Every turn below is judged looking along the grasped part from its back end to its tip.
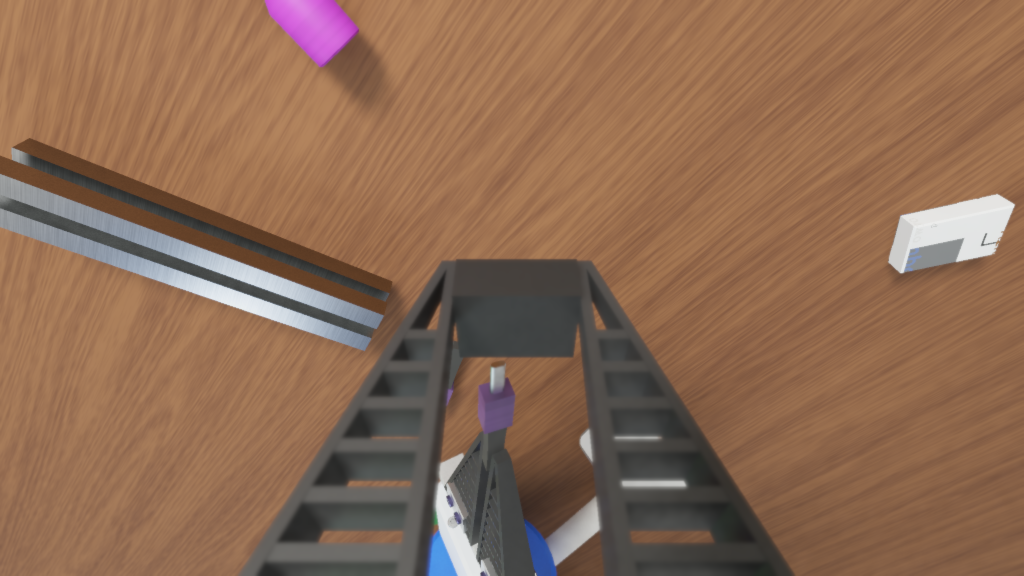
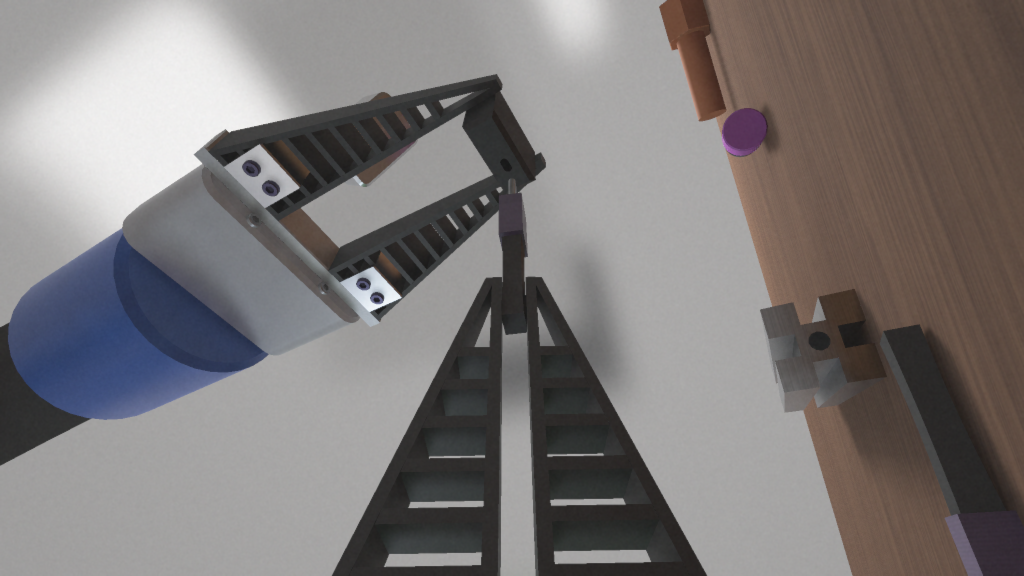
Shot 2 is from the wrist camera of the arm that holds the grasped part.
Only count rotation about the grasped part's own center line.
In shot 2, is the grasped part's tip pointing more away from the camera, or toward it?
away
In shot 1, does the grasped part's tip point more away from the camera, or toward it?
toward
